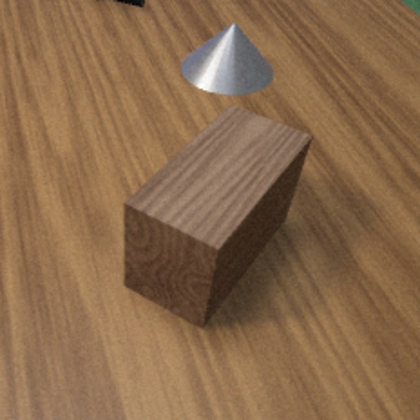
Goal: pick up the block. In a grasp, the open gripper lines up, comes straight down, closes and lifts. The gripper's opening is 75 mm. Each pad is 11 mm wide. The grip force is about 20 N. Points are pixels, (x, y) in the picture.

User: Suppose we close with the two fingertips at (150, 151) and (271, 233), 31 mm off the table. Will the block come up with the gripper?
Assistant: Yes
